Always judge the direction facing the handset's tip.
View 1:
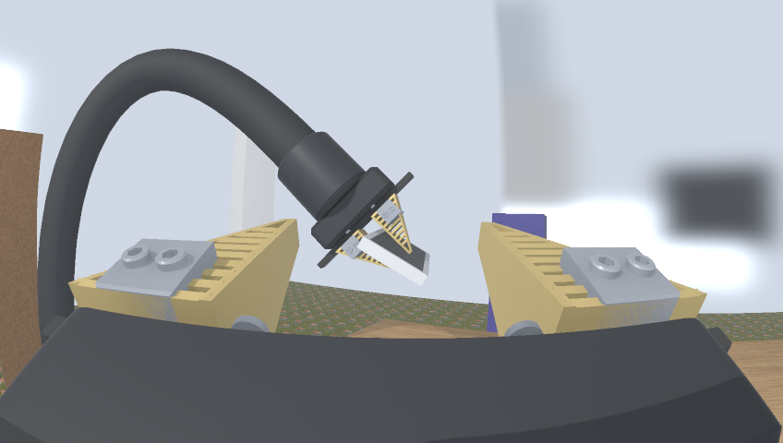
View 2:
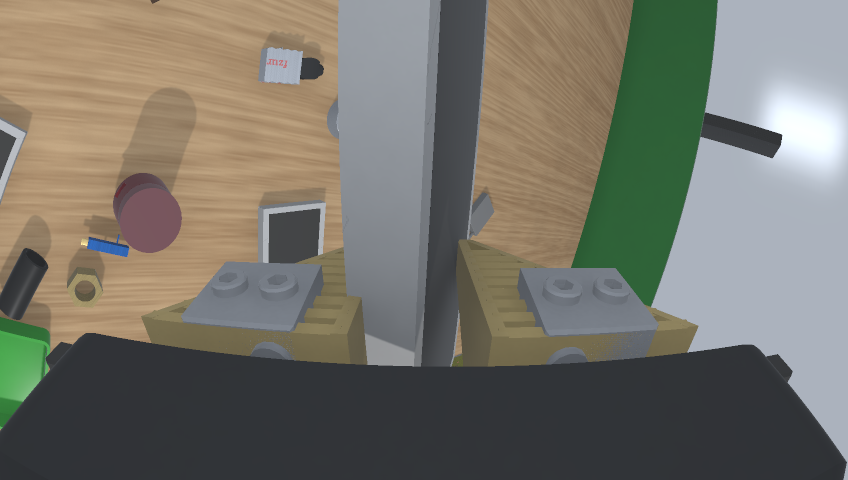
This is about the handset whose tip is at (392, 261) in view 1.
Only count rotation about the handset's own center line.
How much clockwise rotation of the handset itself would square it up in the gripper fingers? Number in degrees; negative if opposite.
14
